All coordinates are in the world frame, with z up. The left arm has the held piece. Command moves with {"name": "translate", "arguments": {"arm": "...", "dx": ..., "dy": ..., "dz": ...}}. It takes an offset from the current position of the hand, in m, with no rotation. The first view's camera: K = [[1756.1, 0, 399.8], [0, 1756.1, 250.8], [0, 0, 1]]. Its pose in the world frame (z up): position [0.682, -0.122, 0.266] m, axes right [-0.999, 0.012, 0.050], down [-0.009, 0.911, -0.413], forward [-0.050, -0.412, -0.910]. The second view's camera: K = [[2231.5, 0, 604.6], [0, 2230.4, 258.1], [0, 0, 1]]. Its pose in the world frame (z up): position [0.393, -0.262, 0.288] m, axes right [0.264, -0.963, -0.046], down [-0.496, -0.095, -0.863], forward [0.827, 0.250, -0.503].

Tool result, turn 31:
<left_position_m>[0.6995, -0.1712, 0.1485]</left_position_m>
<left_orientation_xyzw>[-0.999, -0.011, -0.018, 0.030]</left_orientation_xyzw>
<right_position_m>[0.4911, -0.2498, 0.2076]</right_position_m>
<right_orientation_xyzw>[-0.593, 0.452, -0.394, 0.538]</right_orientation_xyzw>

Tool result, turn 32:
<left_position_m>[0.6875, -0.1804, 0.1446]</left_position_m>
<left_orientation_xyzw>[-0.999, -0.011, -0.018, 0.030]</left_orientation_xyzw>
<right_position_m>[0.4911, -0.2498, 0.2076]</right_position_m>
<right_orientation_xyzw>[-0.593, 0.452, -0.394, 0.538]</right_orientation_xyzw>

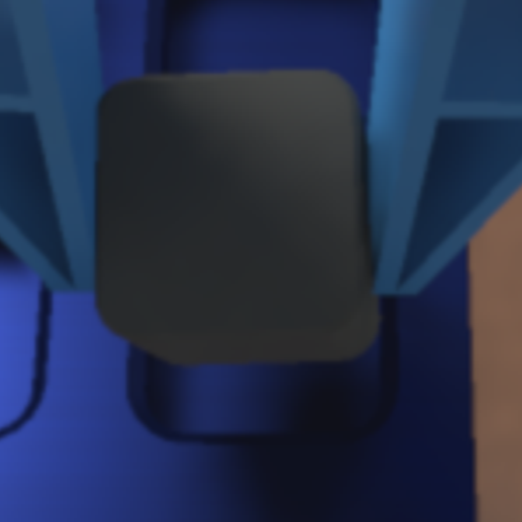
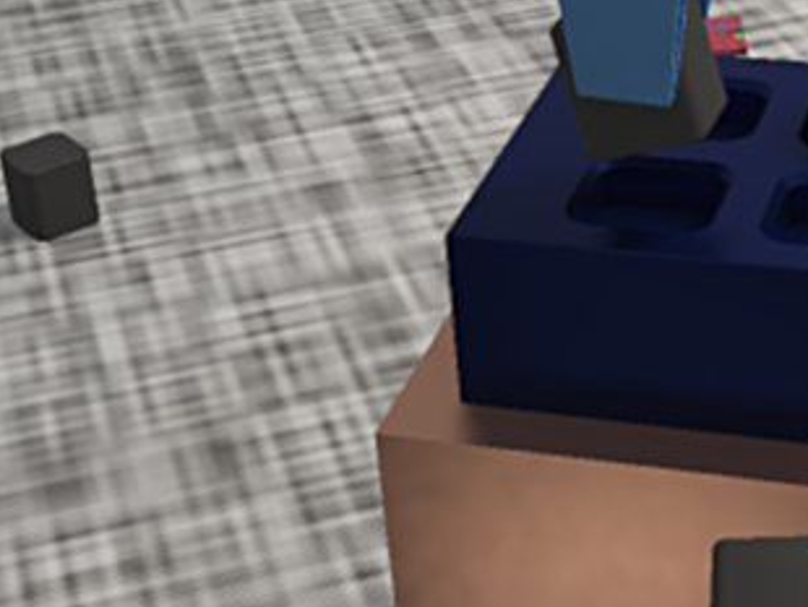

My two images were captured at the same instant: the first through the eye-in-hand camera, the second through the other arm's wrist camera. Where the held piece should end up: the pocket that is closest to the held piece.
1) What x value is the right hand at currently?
0.4911 m

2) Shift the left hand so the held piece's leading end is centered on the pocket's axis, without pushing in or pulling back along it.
{"name": "translate", "arguments": {"arm": "left", "dx": 0.0000, "dy": 0.0017, "dz": 0.0000}}

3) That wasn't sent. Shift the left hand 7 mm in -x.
{"name": "translate", "arguments": {"arm": "left", "dx": -0.0070, "dy": 0.0000, "dz": 0.0000}}

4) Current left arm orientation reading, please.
[-0.999, -0.011, -0.018, 0.030]
